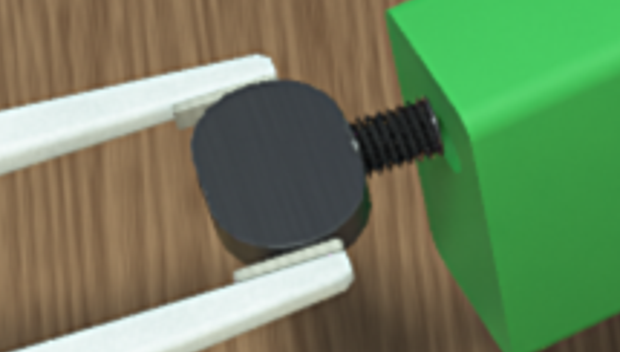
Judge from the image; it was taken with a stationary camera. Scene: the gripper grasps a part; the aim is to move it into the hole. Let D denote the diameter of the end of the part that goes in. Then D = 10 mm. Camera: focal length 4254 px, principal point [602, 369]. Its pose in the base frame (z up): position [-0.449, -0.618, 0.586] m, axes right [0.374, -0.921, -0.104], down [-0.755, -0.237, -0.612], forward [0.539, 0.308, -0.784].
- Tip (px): [435, 125]
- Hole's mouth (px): [444, 141]
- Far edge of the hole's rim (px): [438, 144]
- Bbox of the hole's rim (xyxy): [429, 110, 460, 173]
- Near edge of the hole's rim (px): [451, 138]
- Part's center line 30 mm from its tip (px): [247, 184]
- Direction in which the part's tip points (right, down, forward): [0.94, -0.31, 0.12]
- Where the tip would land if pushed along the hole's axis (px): [443, 121]
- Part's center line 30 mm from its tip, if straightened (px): [257, 206]
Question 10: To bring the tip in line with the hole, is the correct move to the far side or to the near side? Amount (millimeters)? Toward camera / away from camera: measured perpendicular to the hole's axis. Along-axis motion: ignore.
Can't tell exactly from this view: probably between 0.0 mm and 10.0 mm to the far side. I'd look again from closer, or from another side.
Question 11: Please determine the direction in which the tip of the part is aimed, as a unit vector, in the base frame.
[0.65, -0.76, -0.01]
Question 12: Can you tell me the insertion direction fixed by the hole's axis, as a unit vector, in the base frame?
[0.76, -0.65, 0.00]
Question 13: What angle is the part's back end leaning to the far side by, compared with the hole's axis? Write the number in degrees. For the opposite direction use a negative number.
6
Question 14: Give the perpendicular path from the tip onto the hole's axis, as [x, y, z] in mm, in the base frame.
[1.0, 1.2, -6.3]
